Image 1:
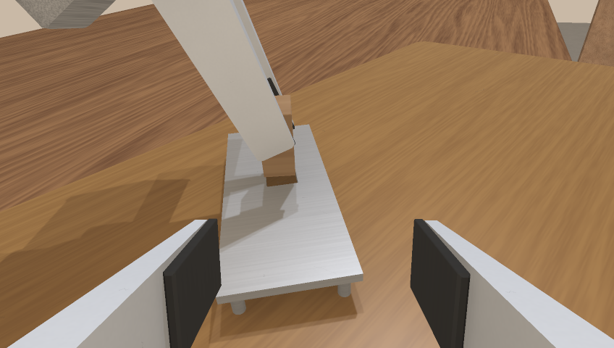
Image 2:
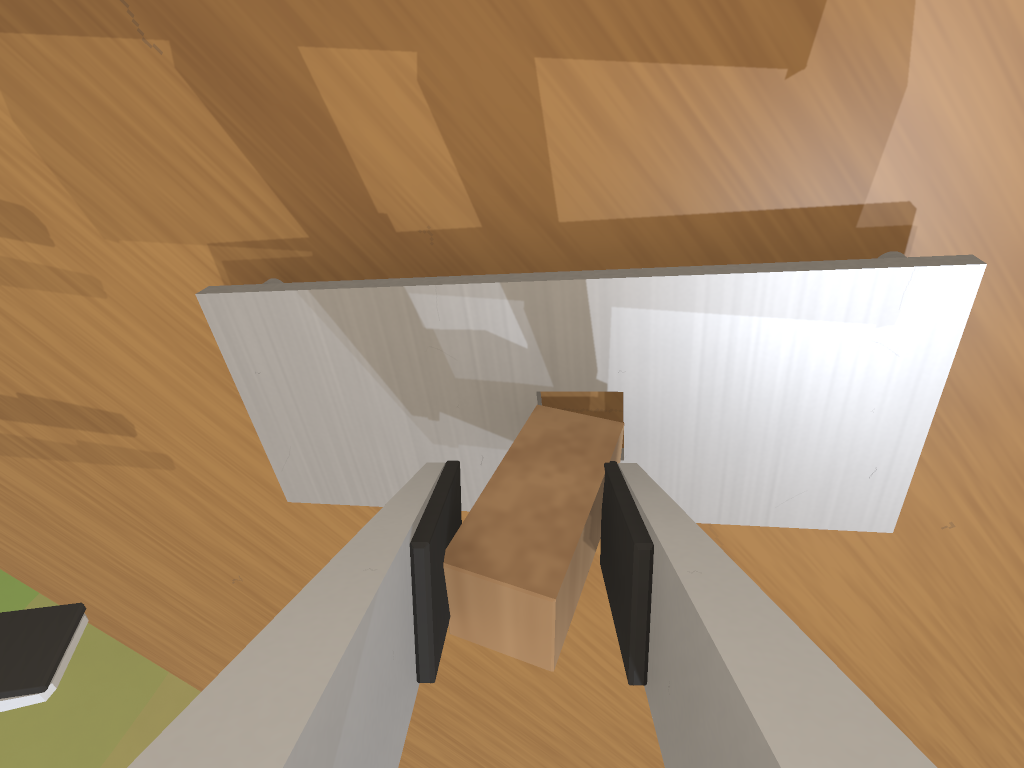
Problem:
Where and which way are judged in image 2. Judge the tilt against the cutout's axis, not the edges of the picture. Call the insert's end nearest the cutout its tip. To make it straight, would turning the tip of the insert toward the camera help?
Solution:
No
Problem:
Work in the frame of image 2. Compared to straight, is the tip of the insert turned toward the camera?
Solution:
Yes
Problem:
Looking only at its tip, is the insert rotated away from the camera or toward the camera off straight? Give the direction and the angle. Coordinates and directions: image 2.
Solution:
Toward the camera, 2°
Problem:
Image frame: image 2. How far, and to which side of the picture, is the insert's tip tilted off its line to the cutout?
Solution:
11° to the right
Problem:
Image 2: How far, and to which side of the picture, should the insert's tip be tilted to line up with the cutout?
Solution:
11° to the left
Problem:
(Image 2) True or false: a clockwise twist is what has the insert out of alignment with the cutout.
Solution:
True
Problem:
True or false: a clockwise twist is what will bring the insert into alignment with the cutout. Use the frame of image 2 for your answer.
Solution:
False
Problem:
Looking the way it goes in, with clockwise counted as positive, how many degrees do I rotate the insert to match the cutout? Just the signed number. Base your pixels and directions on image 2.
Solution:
-6
